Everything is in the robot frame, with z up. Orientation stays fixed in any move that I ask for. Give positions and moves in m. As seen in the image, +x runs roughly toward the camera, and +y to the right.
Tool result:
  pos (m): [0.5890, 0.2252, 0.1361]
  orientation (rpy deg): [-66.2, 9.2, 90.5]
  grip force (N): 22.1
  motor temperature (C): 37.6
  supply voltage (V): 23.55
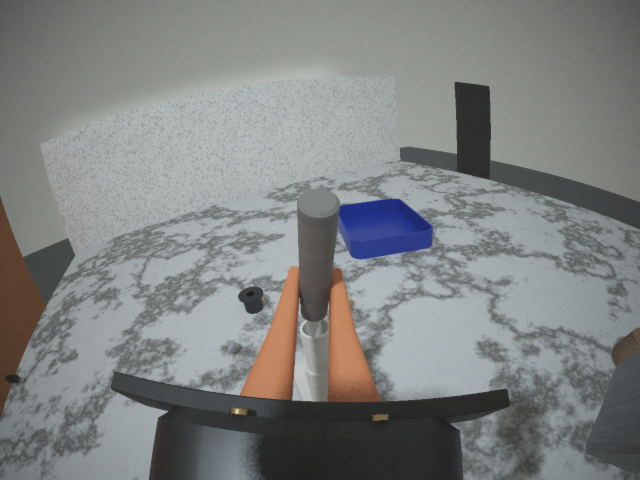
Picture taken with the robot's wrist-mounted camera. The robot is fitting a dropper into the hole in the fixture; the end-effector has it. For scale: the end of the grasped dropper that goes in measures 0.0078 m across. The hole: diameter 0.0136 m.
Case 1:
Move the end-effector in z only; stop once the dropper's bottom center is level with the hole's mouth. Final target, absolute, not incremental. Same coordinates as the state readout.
[0.5890, 0.2252, 0.1338]
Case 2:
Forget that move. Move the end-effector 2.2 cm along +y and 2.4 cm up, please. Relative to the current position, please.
[0.0000, 0.0220, 0.0240]
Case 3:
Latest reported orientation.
[-66.2, 9.2, 90.5]
